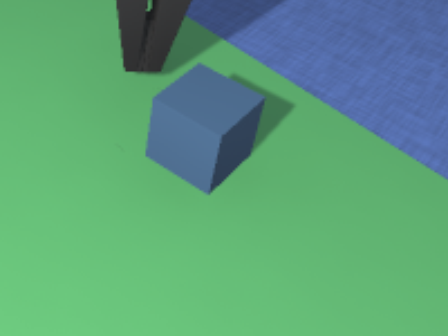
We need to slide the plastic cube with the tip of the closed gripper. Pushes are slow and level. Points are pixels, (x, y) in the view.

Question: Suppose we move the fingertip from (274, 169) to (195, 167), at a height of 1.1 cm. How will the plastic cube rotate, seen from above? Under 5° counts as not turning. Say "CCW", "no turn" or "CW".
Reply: CW
